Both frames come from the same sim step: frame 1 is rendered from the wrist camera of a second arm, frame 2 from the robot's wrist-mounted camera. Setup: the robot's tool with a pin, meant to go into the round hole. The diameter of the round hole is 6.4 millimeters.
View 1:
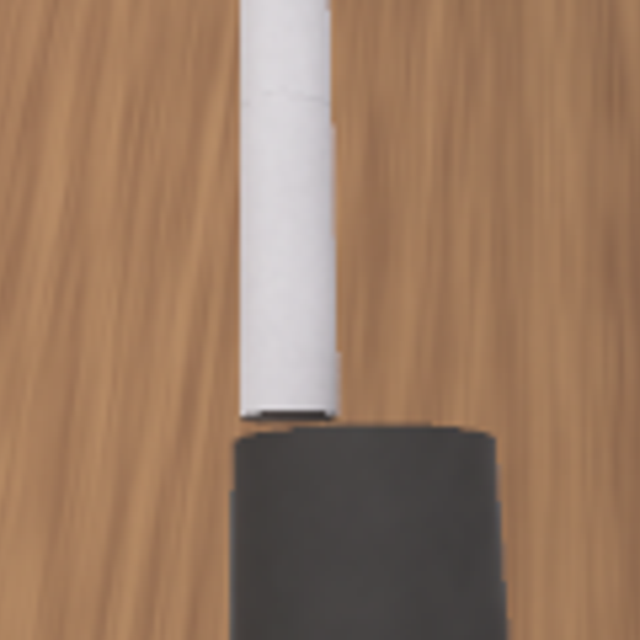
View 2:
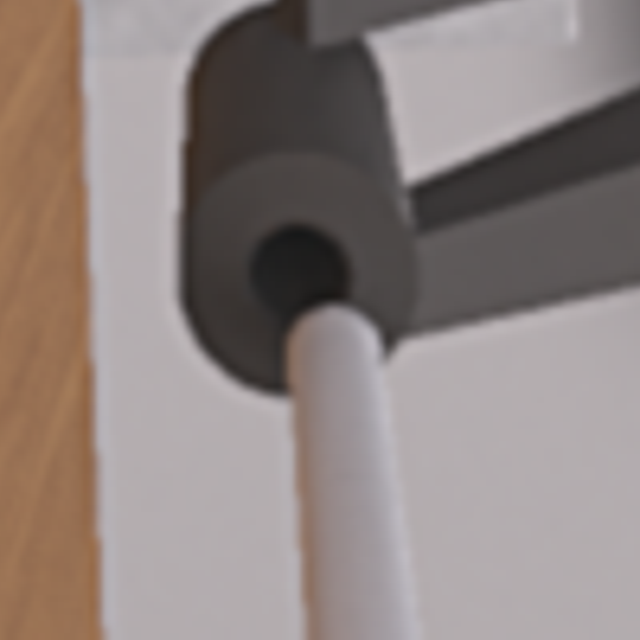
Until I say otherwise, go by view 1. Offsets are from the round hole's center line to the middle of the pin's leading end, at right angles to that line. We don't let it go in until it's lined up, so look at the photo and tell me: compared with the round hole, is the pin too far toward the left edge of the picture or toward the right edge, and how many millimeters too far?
Toward the left edge, 4.6 mm

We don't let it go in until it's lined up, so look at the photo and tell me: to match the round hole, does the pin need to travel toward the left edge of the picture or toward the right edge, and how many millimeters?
Toward the right edge, 4.6 mm

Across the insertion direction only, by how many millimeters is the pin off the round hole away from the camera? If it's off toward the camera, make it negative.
-2.4 mm

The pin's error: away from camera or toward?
Toward the camera.

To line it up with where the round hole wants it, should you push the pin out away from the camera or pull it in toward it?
Push out
